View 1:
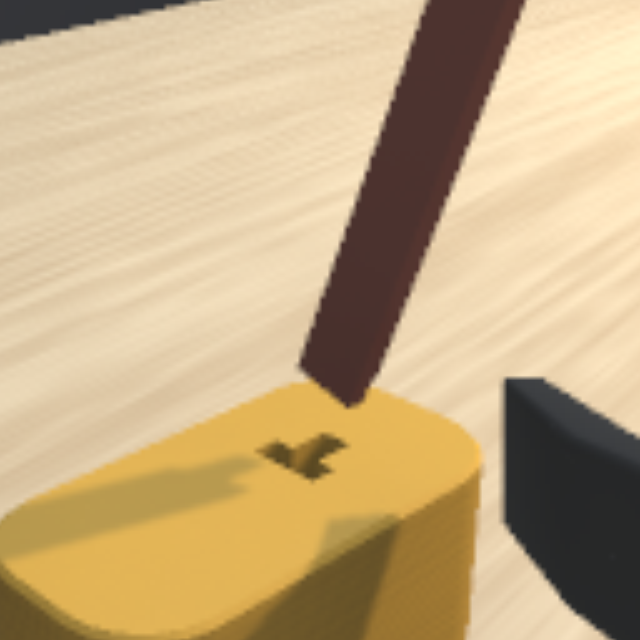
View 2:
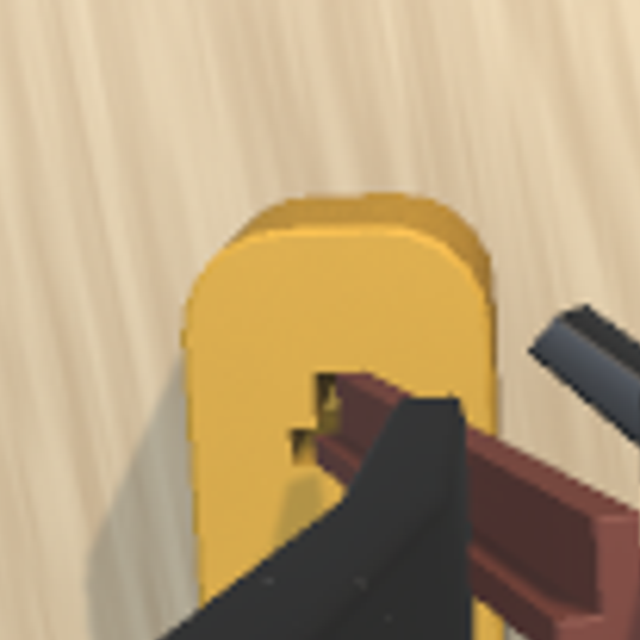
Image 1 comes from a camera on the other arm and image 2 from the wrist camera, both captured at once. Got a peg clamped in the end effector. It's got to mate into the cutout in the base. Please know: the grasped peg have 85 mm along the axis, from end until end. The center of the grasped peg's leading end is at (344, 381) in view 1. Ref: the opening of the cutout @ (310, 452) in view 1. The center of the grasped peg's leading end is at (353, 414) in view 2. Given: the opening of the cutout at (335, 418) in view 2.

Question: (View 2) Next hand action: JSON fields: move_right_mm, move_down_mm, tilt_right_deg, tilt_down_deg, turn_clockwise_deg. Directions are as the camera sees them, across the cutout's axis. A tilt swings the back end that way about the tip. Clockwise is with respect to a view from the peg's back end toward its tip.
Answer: {"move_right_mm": -2.7, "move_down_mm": 2.8, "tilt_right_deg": -16, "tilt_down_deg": 6, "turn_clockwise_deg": 1}
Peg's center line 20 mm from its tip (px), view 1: (398, 238)
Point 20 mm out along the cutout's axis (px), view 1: (314, 302)
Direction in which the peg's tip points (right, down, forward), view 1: [-0.25, 0.83, 0.50]
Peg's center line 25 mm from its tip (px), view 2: (406, 448)
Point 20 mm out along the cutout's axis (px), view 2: (316, 468)
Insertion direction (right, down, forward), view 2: [-0.01, -0.16, 0.99]
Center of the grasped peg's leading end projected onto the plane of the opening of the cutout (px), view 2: (361, 392)
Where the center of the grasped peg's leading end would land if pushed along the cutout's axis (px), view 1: (342, 452)
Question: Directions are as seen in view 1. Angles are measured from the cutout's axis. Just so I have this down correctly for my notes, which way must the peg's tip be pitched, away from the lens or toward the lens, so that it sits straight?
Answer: Toward
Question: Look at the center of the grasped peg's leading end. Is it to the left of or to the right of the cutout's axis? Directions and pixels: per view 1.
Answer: Right
